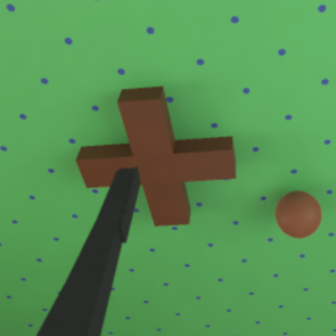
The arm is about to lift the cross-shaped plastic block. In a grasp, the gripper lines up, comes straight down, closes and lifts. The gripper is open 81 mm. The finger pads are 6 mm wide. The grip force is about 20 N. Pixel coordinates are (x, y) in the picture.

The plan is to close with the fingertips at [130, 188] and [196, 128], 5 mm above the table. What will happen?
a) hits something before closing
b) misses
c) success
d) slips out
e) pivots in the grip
c
